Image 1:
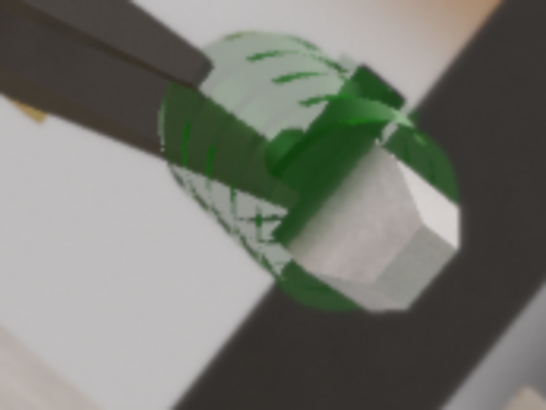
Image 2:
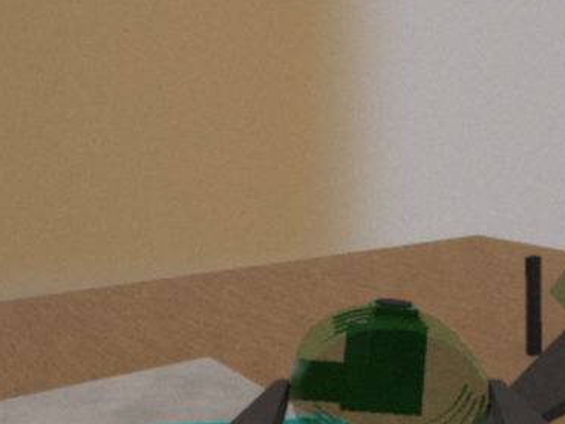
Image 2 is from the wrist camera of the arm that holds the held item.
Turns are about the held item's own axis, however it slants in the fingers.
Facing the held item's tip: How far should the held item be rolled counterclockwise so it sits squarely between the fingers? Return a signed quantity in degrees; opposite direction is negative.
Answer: -5.0
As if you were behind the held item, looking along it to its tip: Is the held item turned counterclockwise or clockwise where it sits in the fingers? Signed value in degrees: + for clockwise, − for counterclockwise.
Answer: 5.0
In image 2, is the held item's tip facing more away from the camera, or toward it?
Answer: away
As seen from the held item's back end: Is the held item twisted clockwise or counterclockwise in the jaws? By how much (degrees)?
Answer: clockwise, 5.0°
